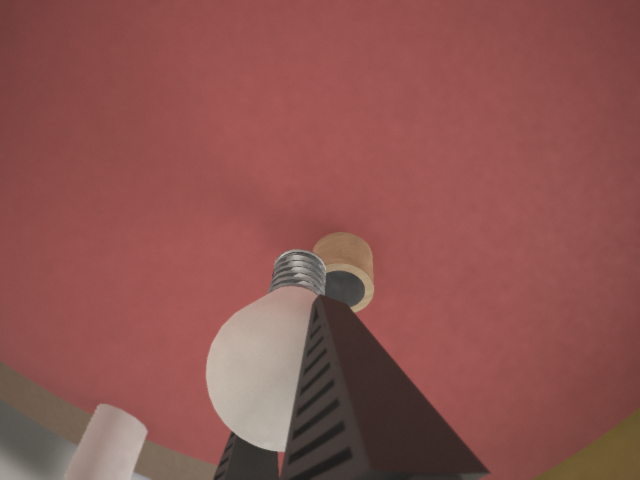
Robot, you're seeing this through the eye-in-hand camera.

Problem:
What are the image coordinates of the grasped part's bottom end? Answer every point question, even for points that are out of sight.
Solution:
(300, 267)
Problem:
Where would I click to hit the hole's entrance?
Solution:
(339, 290)
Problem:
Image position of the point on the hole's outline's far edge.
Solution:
(336, 308)
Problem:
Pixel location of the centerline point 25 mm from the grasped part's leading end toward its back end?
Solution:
(295, 305)
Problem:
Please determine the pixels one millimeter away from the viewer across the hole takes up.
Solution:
1.4
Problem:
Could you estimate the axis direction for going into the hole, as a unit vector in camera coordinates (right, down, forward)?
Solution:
[0.09, -0.54, 0.84]
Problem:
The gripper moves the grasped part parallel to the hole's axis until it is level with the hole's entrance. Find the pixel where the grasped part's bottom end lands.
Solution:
(301, 263)
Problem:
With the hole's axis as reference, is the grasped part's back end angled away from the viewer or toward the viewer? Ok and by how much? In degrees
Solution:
5° away
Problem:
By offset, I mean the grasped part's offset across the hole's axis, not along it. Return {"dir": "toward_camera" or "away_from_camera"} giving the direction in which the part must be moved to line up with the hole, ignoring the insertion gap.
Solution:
{"dir": "away_from_camera"}
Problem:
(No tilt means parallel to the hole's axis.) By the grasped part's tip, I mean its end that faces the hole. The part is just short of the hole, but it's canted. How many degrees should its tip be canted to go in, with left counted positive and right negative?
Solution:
-3°
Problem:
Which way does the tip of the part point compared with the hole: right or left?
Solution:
Left
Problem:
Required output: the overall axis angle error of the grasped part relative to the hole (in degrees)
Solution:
5
